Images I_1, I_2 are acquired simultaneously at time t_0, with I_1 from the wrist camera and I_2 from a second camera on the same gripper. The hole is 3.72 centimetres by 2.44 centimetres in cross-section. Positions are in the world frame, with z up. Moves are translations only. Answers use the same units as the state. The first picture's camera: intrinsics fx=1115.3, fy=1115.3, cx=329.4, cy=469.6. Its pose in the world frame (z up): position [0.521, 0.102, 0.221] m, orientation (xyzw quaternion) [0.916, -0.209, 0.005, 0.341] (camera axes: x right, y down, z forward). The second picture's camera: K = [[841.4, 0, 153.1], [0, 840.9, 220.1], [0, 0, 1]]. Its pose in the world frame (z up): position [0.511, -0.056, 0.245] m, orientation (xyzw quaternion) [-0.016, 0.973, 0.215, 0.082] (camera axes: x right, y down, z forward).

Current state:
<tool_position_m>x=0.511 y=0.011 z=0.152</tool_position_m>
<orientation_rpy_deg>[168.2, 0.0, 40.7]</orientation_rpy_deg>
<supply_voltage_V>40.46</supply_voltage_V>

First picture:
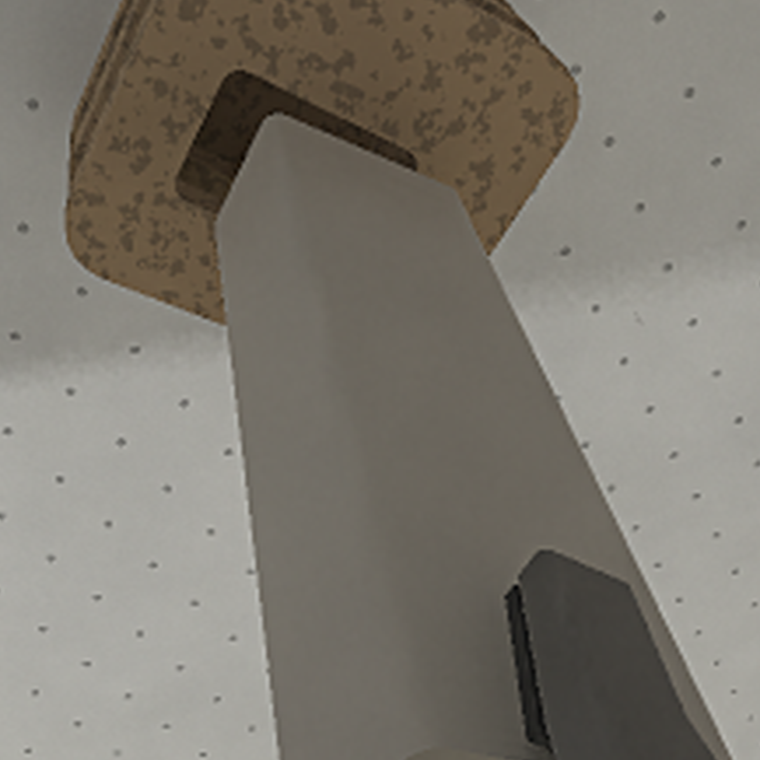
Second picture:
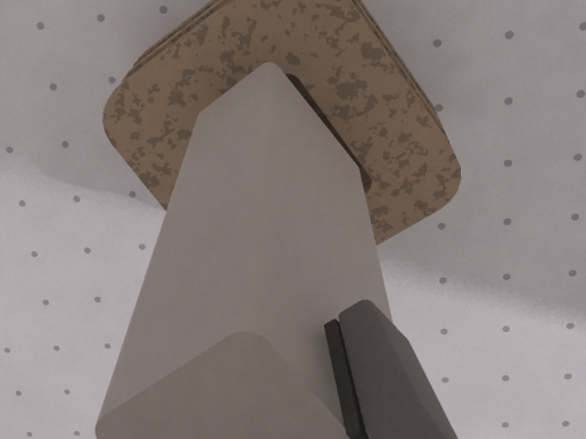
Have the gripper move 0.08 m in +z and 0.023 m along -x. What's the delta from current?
x=-0.023 y=0.000 z=0.080
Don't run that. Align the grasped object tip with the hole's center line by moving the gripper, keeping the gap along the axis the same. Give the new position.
x=0.507 y=0.016 z=0.152
